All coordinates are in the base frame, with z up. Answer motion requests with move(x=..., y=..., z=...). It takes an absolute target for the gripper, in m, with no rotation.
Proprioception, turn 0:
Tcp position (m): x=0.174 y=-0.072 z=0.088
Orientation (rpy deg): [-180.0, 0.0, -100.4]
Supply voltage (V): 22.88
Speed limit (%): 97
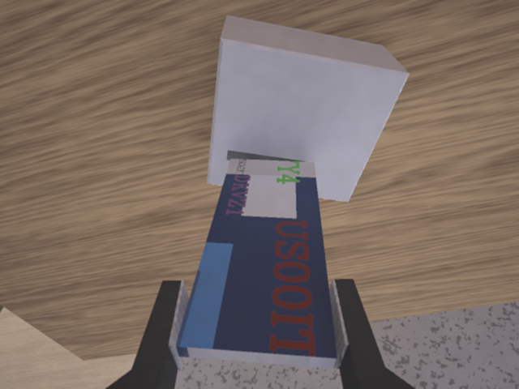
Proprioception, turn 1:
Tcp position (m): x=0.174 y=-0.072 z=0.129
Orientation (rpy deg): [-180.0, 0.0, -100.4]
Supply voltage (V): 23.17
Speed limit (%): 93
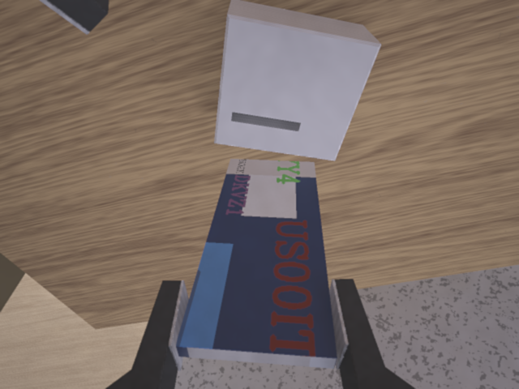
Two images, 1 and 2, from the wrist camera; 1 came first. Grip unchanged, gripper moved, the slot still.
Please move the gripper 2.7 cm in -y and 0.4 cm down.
move(x=0.174, y=-0.099, z=0.125)
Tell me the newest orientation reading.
[-180.0, 0.0, -100.4]
